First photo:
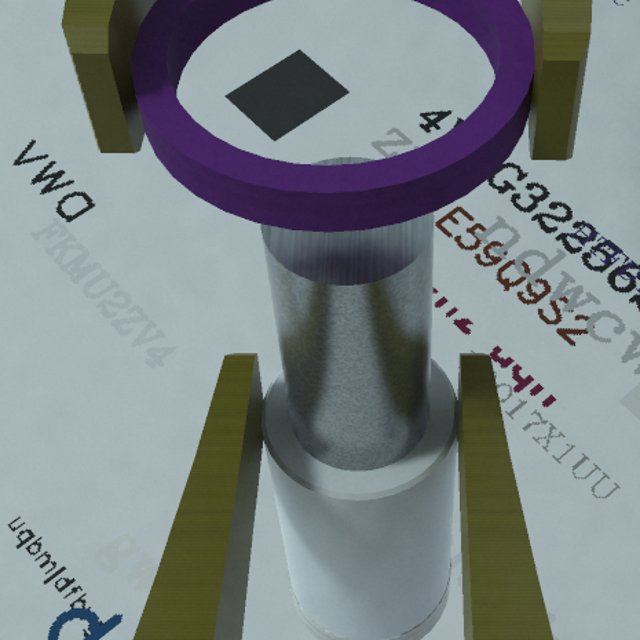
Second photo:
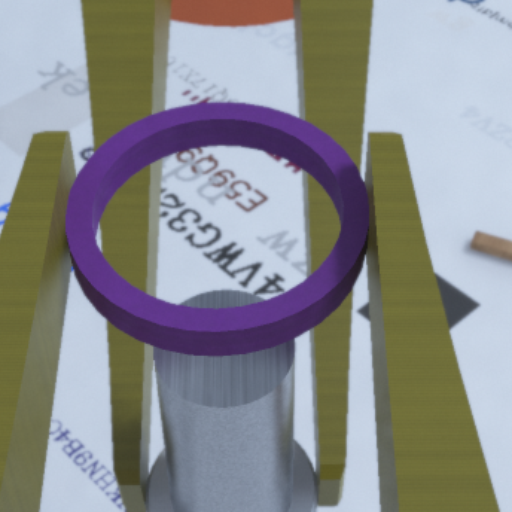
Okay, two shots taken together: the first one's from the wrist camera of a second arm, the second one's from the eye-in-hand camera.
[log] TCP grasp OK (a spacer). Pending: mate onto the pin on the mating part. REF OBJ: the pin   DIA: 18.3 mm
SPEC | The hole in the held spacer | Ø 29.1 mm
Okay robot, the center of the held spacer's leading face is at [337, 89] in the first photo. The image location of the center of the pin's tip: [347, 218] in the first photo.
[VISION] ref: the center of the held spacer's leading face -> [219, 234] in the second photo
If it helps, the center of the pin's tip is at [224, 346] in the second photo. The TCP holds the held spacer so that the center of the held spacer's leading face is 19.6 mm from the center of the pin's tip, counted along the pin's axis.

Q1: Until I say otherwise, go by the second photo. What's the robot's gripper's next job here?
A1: It's lined up and straight, so slide it straight on.
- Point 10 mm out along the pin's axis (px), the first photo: [343, 149]
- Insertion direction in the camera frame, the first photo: [0.00, 0.59, 0.81]
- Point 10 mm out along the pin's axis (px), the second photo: [221, 298]
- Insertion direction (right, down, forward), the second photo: [-0.01, 0.70, 0.71]
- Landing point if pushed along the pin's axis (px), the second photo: [224, 331]
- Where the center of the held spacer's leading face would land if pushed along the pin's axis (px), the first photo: [346, 234]
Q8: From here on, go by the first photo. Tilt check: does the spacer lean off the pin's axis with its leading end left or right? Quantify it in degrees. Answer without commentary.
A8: 0 degrees
